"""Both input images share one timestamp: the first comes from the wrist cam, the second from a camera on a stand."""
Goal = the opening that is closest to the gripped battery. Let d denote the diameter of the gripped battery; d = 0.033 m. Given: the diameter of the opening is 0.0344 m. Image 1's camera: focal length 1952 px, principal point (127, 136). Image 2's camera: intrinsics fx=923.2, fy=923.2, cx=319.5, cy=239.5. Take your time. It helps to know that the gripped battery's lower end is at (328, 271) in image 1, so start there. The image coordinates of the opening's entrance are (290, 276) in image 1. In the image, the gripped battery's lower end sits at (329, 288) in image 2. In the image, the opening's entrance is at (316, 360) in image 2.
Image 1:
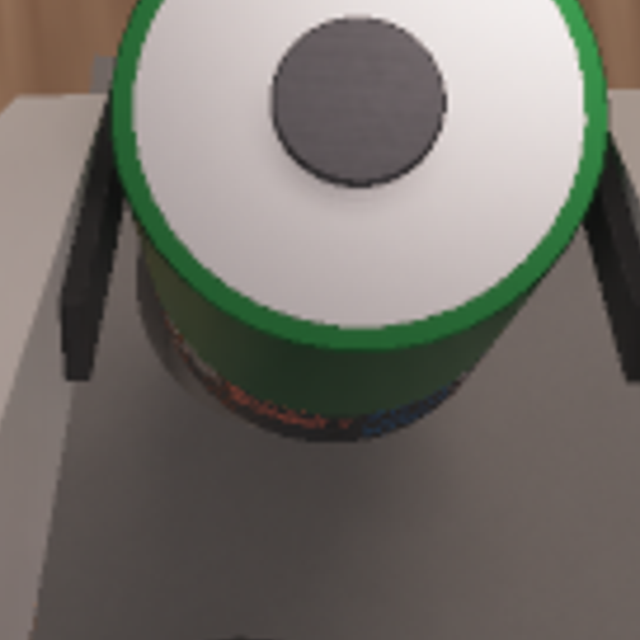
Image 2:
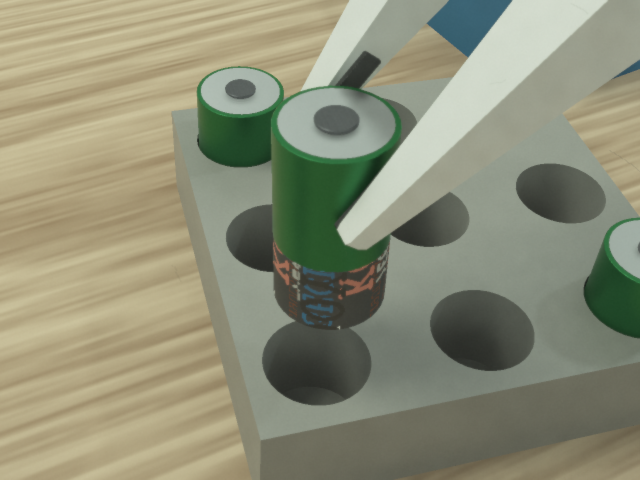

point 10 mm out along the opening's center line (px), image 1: (288, 261)
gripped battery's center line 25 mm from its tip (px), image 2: (331, 226)
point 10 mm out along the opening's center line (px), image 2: (318, 340)
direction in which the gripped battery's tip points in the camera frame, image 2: [-0.02, 0.72, 0.69]
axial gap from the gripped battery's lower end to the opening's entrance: 28 mm
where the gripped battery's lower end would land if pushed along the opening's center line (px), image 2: (323, 347)
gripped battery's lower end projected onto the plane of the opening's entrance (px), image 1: (328, 311)
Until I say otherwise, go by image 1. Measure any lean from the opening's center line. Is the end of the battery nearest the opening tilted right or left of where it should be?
left
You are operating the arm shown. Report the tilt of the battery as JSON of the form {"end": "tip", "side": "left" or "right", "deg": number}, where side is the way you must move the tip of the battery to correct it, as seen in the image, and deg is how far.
{"end": "tip", "side": "right", "deg": 1.8}
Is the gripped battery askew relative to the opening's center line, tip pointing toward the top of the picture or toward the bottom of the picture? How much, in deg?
1.3 deg down
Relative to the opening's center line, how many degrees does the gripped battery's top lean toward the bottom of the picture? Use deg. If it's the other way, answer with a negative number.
-1.3
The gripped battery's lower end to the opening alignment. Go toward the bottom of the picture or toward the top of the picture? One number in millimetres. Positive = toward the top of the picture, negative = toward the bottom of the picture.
4
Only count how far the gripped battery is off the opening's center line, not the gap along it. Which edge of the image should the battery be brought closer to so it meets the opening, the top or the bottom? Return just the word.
top
